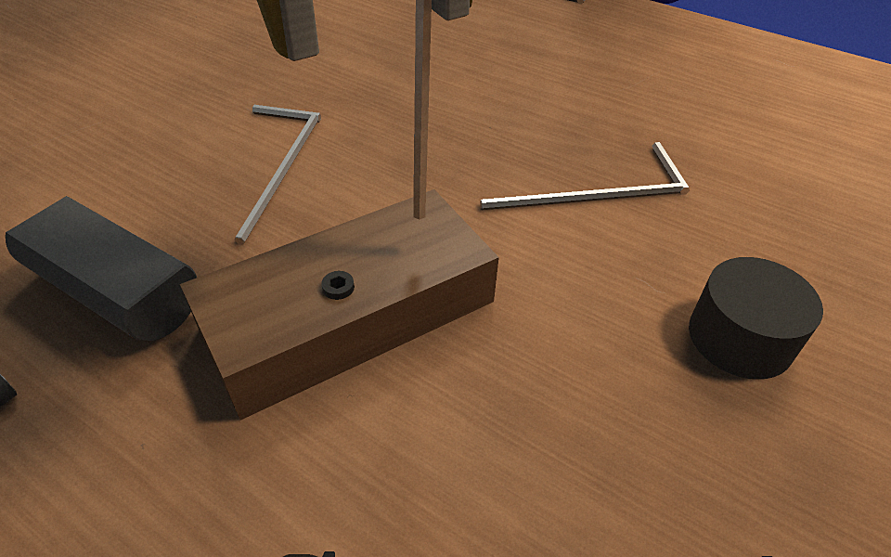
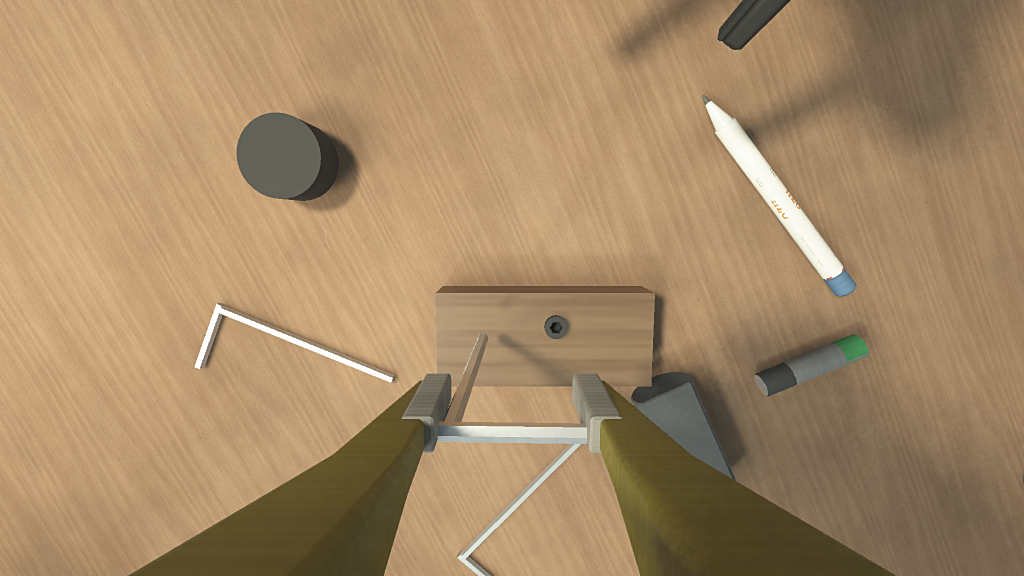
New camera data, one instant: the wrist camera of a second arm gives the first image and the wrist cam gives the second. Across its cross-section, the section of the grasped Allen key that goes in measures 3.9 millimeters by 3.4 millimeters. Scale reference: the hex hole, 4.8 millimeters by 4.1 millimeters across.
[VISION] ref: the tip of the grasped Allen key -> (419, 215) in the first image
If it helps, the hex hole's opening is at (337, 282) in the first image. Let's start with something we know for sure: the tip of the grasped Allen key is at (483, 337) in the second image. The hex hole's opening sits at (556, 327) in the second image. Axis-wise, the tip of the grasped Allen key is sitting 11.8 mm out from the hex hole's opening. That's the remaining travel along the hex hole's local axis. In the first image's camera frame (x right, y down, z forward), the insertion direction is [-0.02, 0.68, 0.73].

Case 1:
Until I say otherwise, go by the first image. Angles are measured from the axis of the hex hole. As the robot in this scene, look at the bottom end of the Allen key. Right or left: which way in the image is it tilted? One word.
left
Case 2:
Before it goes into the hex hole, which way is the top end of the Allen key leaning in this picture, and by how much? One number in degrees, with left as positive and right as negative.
-2°
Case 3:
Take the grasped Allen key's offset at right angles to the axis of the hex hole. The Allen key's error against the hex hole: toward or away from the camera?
Away
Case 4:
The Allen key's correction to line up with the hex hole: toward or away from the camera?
Toward
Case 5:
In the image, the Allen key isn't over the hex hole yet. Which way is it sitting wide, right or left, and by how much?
Right, 24 mm
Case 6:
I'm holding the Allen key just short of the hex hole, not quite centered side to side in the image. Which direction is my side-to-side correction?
Leftward.
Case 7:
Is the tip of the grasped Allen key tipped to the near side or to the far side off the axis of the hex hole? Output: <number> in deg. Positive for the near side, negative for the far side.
1
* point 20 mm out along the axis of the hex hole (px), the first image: (329, 229)
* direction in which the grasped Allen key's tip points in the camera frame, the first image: [-0.04, 0.69, 0.72]
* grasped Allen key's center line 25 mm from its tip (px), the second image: (476, 357)
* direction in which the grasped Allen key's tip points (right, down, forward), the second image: [0.03, -0.14, 0.99]
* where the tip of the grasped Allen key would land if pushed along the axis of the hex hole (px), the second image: (485, 330)
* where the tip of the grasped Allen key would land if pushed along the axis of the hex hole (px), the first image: (419, 245)
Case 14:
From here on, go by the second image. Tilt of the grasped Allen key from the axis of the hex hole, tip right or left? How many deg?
right, 2°
